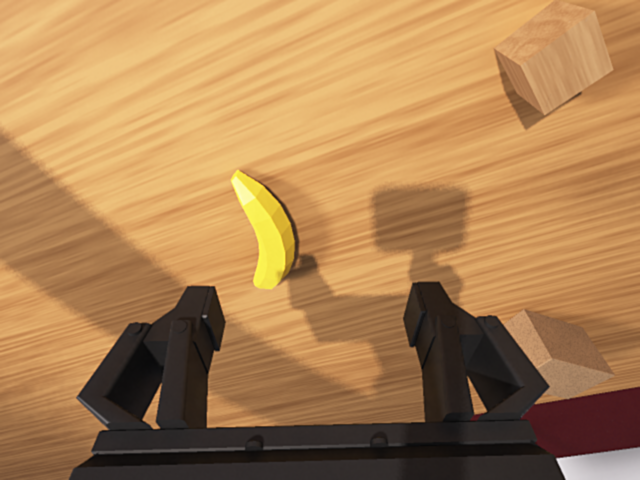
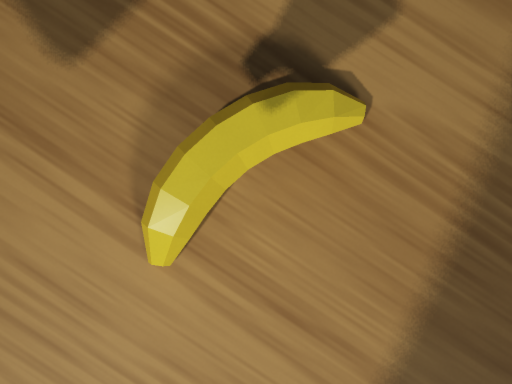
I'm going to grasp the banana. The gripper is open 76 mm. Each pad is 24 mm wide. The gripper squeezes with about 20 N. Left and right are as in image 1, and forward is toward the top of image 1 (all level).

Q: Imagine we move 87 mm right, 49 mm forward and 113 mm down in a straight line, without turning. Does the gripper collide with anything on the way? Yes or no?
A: Yes
